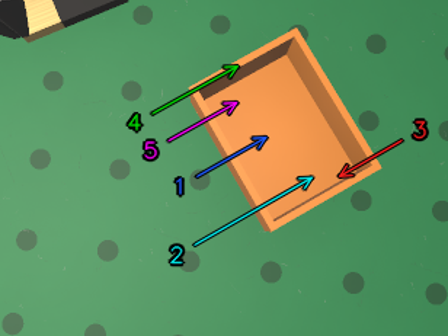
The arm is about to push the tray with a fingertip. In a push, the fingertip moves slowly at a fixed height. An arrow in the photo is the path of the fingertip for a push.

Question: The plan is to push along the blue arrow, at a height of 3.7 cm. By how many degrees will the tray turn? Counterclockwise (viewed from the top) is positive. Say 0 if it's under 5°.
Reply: 0

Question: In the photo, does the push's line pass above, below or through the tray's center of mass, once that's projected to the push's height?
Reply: Through it

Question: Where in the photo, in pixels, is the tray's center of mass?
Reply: [279, 133]

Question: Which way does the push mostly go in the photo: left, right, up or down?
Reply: right

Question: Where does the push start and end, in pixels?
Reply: From [196, 176] to [265, 137]
